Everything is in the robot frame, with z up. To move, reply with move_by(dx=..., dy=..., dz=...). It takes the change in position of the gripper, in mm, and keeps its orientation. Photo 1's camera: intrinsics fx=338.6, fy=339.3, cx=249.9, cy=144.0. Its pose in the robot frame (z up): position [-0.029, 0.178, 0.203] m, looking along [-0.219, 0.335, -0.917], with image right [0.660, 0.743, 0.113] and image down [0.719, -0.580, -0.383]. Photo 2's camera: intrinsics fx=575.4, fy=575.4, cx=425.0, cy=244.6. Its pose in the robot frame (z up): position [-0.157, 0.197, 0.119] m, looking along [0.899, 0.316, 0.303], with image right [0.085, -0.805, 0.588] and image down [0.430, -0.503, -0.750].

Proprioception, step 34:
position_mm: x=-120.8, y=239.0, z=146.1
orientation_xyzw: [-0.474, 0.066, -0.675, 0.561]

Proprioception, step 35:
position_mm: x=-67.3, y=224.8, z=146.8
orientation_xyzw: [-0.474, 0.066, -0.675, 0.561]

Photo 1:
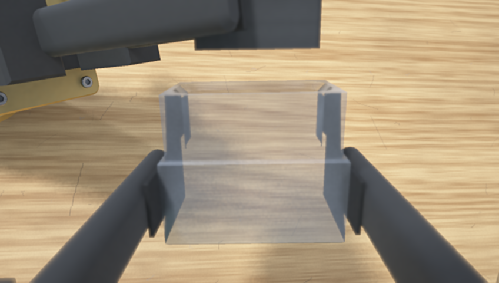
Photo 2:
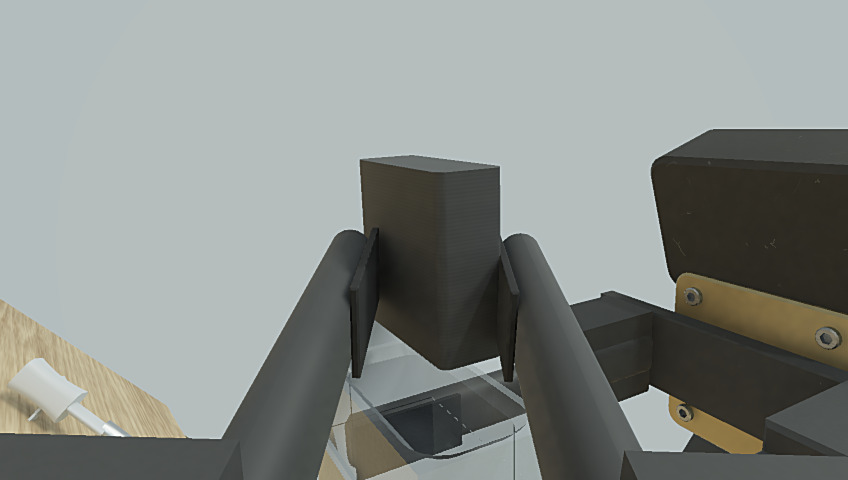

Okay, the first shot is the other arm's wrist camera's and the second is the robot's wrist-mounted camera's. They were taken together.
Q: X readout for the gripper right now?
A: -67.3
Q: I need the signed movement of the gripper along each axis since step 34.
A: x=53.5, y=-14.2, z=0.7
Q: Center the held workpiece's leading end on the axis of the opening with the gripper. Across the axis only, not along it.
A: move_by(dx=-1.6, dy=0.1, dz=-1.6)
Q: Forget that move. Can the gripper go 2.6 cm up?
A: move_by(dx=0.0, dy=0.0, dz=26.0)
